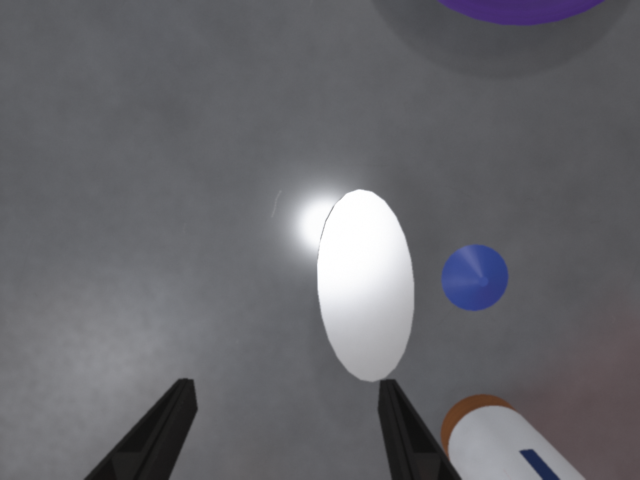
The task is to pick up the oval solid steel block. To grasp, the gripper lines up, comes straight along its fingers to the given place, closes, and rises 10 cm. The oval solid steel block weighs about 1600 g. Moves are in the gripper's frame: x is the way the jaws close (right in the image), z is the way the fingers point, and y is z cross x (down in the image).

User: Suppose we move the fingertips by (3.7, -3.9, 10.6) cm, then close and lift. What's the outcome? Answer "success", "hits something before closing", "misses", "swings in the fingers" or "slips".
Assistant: slips

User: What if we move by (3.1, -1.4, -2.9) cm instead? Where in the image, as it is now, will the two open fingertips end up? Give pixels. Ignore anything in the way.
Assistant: (277, 439) and (530, 440)

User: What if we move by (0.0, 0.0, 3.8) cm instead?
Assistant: (225, 329) and (364, 329)

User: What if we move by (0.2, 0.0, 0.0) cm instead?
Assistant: (202, 393) and (384, 394)

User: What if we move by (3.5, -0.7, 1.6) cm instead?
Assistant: (302, 347) and (465, 348)

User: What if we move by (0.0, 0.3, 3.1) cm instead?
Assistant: (221, 344) and (366, 344)

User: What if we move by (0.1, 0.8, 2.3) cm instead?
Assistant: (219, 366) and (369, 366)

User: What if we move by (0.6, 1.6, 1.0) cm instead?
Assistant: (226, 405) and (386, 405)

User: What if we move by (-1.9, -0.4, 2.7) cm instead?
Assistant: (171, 336) and (322, 336)
